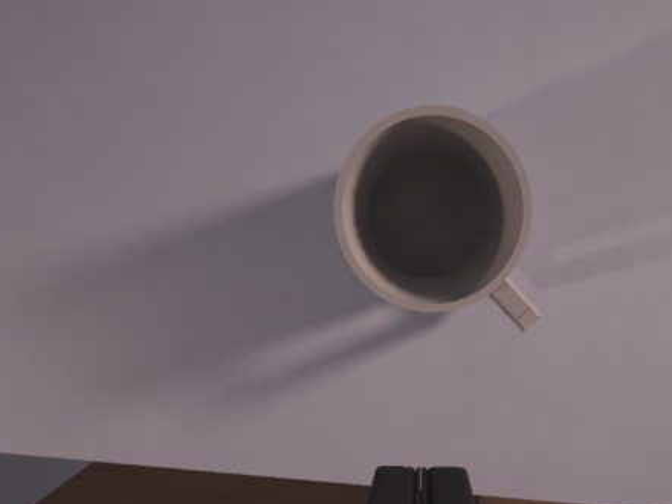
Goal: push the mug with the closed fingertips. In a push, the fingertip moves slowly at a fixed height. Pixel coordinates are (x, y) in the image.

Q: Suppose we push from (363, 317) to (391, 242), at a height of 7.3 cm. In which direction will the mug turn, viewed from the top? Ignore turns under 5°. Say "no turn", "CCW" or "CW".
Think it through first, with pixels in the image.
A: In the image, it goes mostly up.
The center of mass is at (437, 225).
The push's line passes left of the center of mass.
Pushing up, left of the center of mass, turns it clockwise.
Answer: CW
